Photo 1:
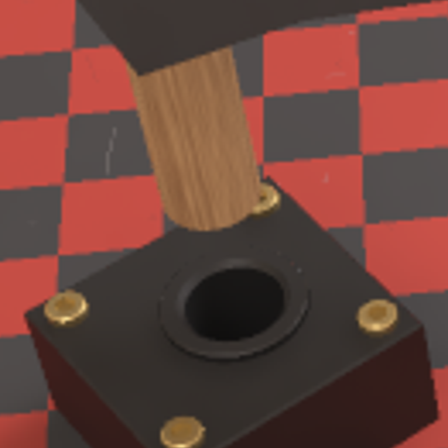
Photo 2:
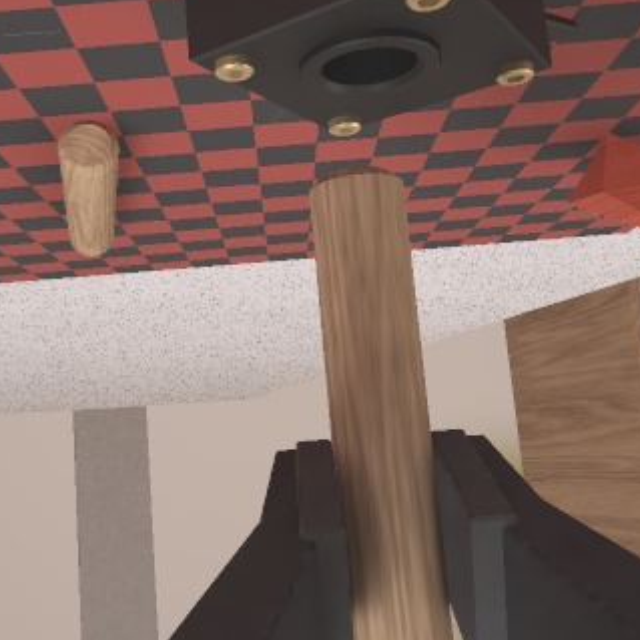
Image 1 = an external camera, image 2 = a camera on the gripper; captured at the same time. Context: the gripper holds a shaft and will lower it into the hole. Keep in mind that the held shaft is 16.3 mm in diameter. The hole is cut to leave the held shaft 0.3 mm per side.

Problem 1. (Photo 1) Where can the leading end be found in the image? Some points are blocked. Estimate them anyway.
[213, 202]
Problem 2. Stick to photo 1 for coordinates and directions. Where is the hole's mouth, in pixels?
[233, 299]
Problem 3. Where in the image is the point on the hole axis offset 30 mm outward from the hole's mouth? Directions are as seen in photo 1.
[202, 175]
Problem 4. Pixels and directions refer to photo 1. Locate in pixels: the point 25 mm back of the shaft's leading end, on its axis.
[187, 93]
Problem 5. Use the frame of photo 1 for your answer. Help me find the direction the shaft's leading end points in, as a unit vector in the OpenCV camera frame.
[-0.03, 0.67, 0.74]
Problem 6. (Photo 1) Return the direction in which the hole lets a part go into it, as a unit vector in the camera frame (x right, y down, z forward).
[-0.02, 0.67, 0.74]
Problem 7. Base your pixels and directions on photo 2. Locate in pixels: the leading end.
[355, 177]
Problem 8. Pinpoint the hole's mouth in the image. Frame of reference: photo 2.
[369, 71]
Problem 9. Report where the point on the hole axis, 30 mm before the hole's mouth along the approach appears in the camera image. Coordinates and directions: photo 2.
[386, 236]
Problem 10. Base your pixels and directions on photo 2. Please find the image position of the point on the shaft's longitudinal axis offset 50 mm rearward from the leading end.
[384, 470]
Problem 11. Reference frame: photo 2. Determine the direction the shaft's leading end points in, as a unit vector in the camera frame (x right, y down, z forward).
[-0.08, -0.98, 0.18]
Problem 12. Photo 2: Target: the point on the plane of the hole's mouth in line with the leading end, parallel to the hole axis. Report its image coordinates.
[344, 74]
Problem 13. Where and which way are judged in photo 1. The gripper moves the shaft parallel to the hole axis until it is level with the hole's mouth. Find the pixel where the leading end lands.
[233, 280]
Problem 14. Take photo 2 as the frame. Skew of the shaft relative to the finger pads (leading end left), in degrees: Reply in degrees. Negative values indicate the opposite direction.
0
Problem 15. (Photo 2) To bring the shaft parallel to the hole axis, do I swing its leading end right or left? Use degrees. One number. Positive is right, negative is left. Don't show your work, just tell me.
0
